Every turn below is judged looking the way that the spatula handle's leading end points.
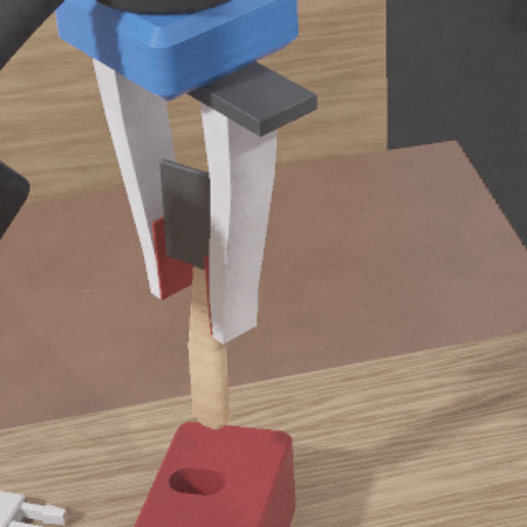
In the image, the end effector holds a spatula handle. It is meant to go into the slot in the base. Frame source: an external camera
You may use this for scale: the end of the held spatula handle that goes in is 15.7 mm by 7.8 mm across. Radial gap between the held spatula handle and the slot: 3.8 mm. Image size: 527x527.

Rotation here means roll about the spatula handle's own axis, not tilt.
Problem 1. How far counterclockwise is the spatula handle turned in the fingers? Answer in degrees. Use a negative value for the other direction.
17
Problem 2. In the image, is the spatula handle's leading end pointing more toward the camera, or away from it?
Away
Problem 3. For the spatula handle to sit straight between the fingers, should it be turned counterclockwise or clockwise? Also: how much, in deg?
Clockwise, 17°
